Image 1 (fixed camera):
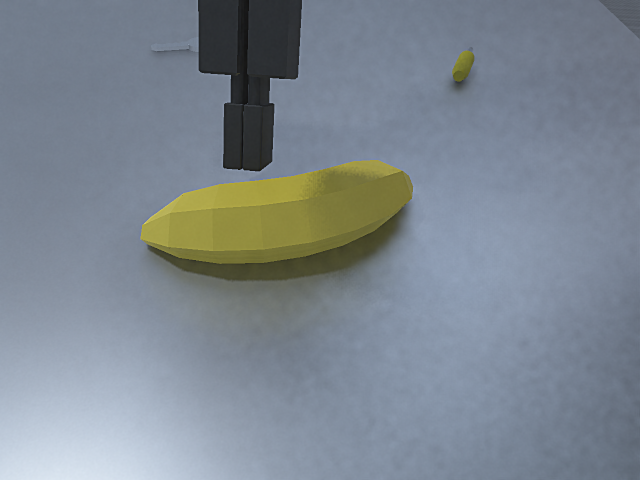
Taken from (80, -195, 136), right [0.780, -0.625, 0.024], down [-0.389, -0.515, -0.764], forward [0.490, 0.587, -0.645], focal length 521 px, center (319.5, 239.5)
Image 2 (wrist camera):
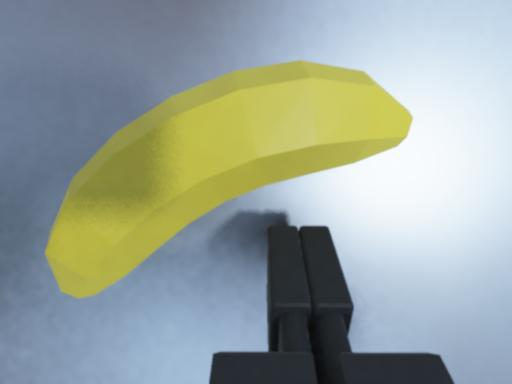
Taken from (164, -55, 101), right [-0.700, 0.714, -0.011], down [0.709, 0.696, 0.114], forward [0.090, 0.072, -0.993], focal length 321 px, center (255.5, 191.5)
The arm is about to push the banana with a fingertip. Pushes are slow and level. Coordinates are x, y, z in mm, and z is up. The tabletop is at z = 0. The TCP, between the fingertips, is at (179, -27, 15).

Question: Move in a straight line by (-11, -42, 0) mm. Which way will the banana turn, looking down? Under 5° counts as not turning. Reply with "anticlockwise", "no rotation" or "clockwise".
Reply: anticlockwise
